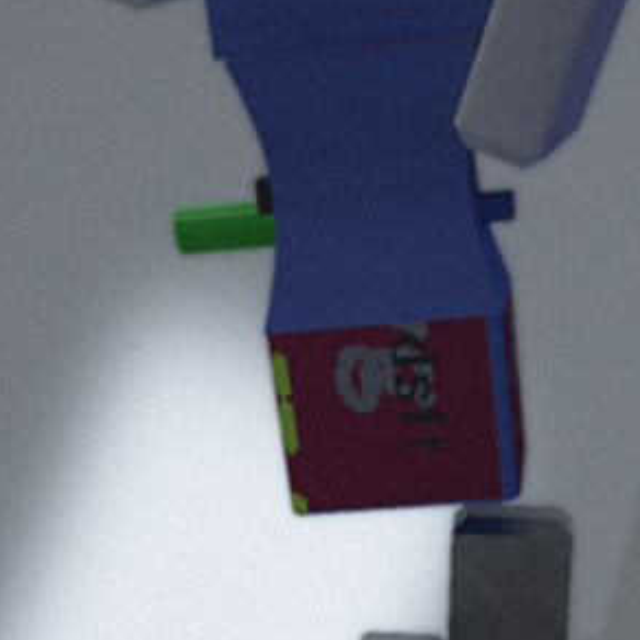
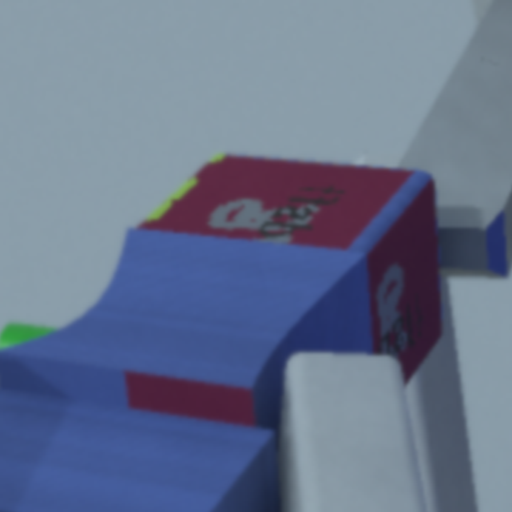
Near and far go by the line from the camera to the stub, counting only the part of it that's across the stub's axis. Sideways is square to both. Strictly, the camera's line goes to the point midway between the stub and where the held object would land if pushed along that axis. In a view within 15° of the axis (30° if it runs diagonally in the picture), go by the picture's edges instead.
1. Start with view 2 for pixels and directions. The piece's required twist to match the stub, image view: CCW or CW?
CCW
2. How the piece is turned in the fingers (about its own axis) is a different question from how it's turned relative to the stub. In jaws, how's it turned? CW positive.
-9°
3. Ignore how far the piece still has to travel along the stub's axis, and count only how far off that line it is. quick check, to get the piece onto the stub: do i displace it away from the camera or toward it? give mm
toward the camera, 3 mm
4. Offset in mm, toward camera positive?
-3 mm
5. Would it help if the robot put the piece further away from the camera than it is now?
No
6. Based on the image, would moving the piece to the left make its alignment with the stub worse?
Yes
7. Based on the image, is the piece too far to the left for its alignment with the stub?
Yes
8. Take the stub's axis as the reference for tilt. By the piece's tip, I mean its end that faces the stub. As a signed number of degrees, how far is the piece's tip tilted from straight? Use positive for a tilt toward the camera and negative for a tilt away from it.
+5°
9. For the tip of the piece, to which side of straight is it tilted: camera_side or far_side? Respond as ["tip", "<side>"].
["tip", "camera_side"]
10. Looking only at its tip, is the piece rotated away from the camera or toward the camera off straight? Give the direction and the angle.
Toward the camera, 5°
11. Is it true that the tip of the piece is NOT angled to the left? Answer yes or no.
yes
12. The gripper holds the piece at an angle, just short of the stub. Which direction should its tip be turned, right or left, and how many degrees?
Left, 6 degrees
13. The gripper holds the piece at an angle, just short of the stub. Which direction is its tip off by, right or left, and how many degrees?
Right, 6 degrees
